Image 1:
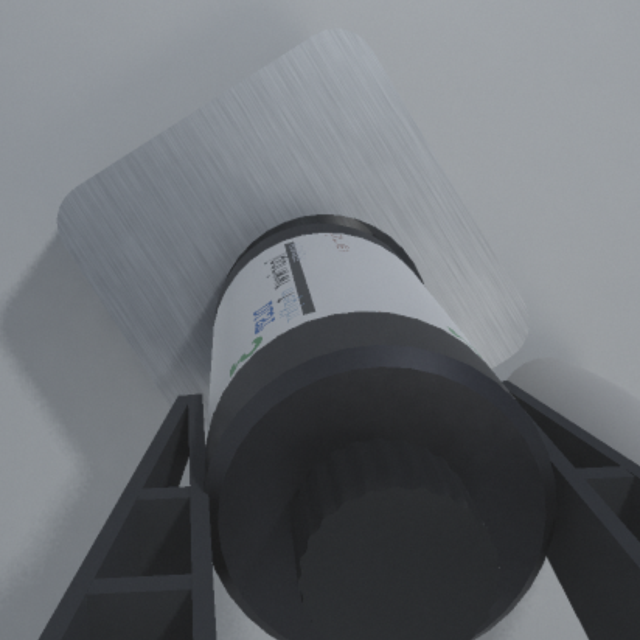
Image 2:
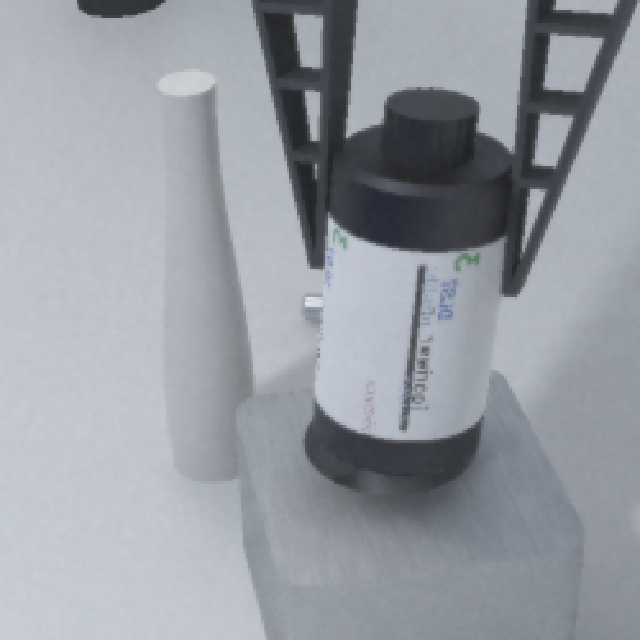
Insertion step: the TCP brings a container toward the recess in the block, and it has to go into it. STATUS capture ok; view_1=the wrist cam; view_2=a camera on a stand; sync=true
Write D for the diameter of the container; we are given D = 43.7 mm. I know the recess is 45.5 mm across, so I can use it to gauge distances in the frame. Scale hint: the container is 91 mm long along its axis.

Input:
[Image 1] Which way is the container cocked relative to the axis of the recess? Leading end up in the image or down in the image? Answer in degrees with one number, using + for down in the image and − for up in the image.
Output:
-6
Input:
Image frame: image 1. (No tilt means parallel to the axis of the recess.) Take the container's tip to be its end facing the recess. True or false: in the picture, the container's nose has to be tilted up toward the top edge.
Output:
False
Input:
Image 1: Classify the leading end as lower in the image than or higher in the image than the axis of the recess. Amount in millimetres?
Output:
Lower, 0.1 mm
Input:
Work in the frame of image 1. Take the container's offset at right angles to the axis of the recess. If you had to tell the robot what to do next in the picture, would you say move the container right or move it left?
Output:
I'd say move it right.
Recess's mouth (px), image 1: (323, 320)
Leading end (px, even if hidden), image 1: (318, 323)
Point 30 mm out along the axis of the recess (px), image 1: (349, 353)
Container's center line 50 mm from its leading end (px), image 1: (349, 422)
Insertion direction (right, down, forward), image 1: [-0.03, -0.09, 1.00]
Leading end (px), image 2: (395, 434)
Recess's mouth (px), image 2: (389, 440)
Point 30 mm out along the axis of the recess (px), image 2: (390, 346)
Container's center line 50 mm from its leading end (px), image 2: (414, 262)
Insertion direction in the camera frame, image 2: [0.10, 0.80, 0.59]
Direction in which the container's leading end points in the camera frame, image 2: [0.00, 0.84, 0.54]
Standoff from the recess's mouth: 2.6 mm
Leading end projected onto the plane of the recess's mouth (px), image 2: (395, 441)
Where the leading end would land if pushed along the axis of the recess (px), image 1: (316, 321)
